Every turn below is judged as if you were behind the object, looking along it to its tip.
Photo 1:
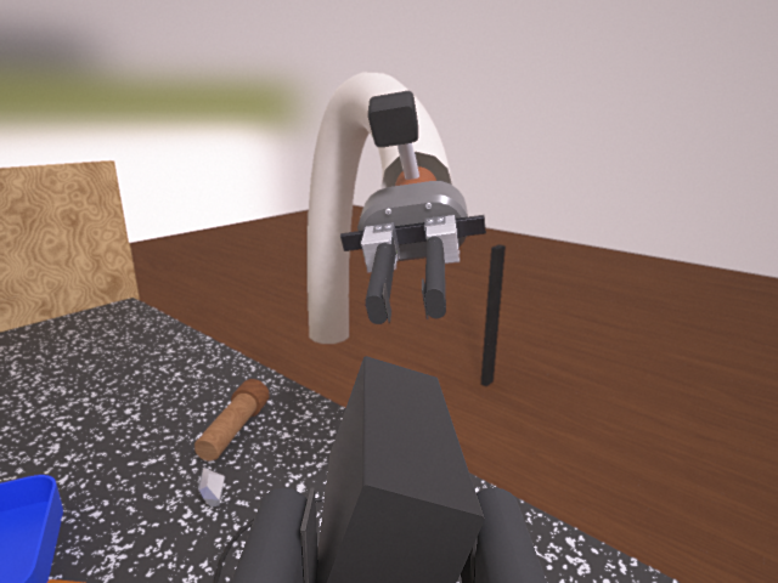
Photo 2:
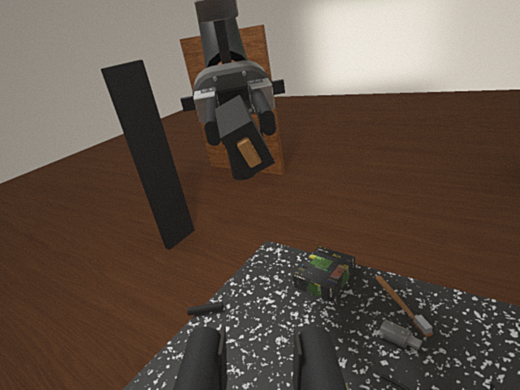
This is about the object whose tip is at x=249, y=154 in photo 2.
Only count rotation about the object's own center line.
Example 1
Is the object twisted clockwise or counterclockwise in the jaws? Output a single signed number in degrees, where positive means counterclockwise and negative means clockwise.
-19
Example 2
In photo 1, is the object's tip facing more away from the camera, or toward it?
Away
